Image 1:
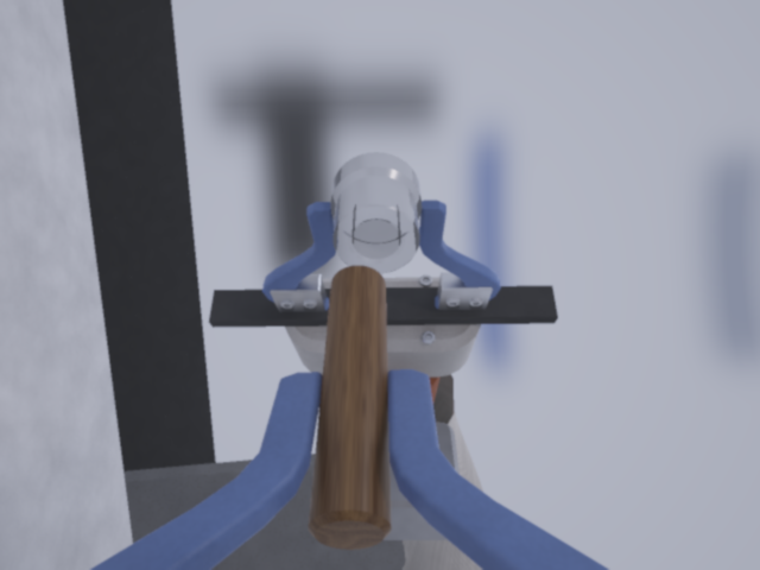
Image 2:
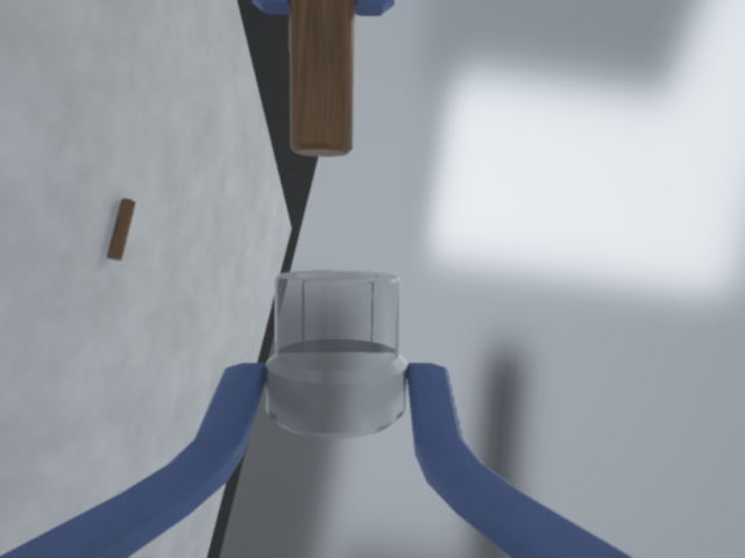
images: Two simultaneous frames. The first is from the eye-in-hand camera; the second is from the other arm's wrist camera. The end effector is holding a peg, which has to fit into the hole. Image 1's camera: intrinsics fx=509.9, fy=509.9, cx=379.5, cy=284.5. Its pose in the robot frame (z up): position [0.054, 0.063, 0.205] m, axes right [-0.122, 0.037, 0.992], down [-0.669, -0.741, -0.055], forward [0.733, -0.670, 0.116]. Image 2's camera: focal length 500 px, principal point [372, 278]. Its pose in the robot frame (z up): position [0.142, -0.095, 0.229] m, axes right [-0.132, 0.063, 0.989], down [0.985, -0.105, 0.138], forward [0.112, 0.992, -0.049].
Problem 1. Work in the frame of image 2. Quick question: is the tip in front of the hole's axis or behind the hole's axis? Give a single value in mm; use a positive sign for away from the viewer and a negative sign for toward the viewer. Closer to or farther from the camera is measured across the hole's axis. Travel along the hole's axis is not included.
6
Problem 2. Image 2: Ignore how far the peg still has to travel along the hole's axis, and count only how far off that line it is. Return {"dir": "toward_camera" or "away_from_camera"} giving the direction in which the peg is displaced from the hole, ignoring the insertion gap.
{"dir": "away_from_camera"}
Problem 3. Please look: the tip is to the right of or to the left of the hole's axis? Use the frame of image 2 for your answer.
Left
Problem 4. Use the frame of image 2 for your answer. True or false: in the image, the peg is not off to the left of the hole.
False
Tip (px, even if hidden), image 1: [358, 283]
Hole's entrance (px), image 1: [376, 242]
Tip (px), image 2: [321, 153]
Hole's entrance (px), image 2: [338, 275]
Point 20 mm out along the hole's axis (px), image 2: [339, 154]
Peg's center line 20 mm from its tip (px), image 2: [322, 33]
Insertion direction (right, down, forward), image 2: [-0.02, 0.99, 0.11]
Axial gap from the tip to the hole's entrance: 21 mm
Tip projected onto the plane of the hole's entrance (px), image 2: [320, 272]
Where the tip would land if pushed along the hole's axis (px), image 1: [360, 223]
